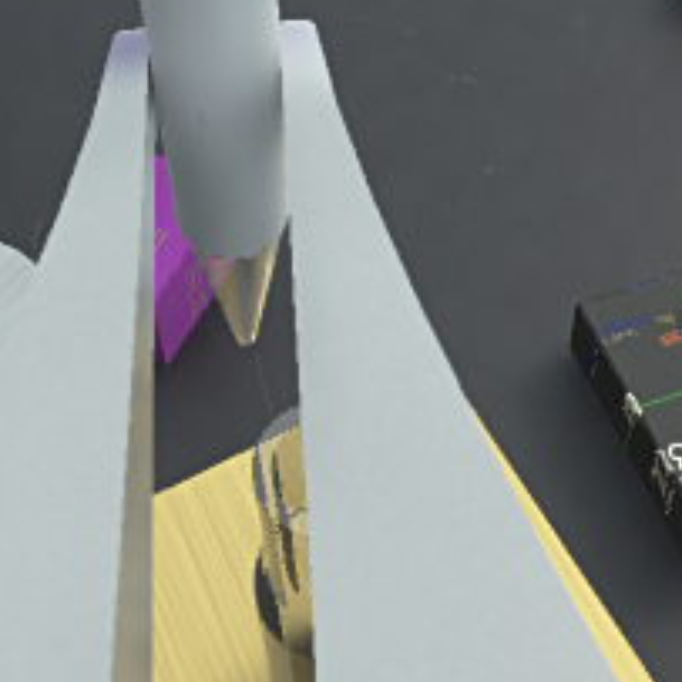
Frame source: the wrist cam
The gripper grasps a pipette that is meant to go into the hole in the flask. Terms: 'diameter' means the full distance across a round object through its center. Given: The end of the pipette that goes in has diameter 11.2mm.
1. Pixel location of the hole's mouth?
[322, 466]
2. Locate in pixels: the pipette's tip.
[245, 337]
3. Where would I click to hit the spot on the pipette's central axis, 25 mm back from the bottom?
[233, 218]
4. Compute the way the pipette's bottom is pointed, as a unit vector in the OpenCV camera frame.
[0.05, 0.69, 0.72]
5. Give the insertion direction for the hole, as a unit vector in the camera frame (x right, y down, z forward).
[0.08, 0.71, 0.70]
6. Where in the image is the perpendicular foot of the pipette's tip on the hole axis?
[318, 431]
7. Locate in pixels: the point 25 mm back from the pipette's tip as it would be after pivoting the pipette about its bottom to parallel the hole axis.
[226, 211]
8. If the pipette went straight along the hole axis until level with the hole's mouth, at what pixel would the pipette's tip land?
[251, 373]
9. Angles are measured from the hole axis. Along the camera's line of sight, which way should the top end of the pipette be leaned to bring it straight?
Away from the camera
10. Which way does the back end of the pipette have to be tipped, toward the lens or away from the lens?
Away from the lens
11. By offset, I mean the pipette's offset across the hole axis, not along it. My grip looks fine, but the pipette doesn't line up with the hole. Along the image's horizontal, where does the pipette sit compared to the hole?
To the left of it.
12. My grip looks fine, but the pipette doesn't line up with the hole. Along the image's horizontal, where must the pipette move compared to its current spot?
To the right of it.
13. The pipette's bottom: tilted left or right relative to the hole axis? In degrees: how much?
1.5° left
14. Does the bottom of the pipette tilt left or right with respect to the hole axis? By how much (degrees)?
1.5° left
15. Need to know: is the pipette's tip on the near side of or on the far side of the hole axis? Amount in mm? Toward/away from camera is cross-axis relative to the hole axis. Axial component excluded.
13 mm to the far side
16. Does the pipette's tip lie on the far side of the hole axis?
Yes
